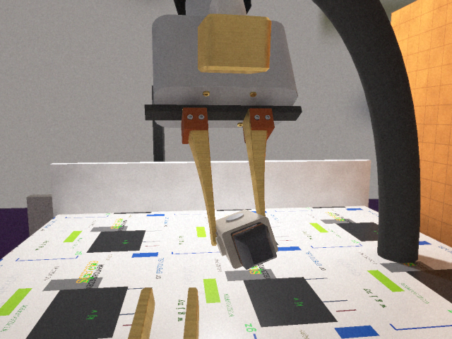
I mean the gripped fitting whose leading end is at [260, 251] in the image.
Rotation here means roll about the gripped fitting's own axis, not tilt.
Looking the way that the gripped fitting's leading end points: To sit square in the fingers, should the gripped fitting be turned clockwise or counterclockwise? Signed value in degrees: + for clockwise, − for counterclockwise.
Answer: -17.5
